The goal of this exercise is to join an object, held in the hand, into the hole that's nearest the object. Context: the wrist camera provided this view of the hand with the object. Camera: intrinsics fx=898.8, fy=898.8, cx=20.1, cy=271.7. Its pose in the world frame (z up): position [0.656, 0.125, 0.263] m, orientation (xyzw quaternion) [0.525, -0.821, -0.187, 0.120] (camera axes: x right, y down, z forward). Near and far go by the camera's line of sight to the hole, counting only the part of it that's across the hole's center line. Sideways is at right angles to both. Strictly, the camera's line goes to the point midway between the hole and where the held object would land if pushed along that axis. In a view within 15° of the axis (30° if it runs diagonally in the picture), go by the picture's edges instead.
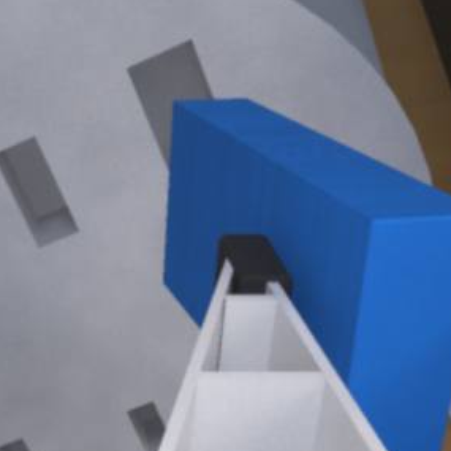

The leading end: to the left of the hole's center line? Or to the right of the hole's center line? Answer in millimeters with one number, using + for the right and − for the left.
-4
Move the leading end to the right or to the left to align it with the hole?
Right
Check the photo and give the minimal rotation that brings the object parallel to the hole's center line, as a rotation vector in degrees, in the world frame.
[-10, 0, 0]
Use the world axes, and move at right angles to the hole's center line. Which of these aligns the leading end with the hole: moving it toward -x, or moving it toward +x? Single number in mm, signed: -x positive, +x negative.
0
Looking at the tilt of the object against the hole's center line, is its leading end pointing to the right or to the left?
Left
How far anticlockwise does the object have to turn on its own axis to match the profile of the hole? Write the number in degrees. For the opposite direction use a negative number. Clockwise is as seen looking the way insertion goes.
25
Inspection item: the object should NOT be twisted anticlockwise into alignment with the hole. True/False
False
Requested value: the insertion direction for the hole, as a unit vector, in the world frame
[0.00, 0.00, -1.00]
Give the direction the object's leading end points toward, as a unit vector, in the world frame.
[0.00, 0.17, -0.98]
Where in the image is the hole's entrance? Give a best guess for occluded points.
(188, 128)
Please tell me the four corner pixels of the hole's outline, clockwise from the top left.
(126, 68), (191, 38), (246, 185), (184, 210)
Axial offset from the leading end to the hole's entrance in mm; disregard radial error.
42 mm
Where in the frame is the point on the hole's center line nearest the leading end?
(220, 183)
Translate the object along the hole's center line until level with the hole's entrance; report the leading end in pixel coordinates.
(173, 136)
